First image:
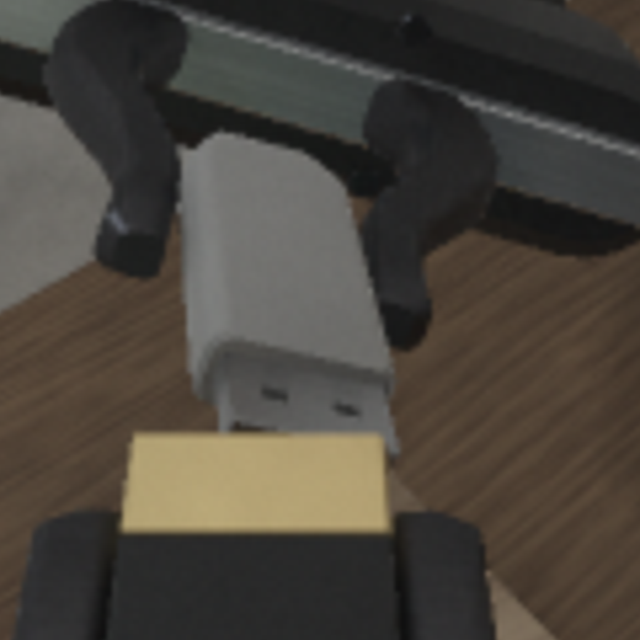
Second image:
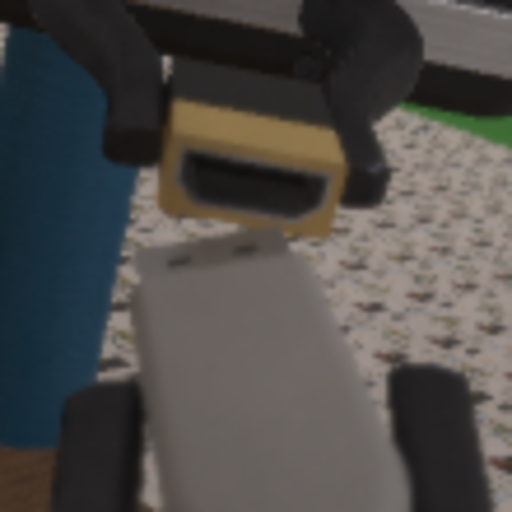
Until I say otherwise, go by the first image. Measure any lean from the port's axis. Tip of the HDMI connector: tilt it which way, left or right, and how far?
6° to the left

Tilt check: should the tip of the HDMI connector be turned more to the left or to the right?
left

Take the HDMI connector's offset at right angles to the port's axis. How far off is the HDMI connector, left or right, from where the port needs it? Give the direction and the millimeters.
3.6 mm right

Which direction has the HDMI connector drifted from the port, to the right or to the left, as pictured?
It has drifted to the right.

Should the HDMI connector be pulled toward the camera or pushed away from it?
pulled

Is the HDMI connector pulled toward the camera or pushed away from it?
pushed
